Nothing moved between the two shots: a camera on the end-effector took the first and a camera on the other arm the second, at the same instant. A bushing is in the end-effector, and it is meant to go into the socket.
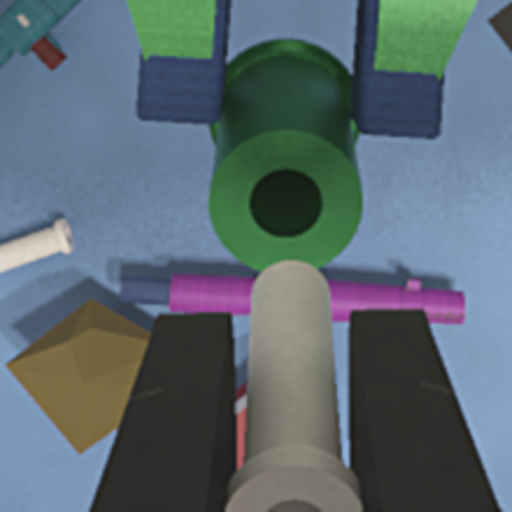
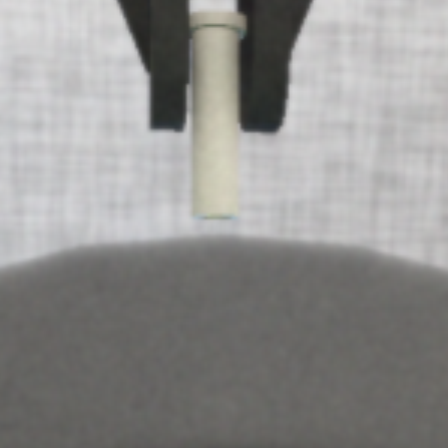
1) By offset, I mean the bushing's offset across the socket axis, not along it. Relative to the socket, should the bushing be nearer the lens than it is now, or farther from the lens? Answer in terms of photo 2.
Nearer
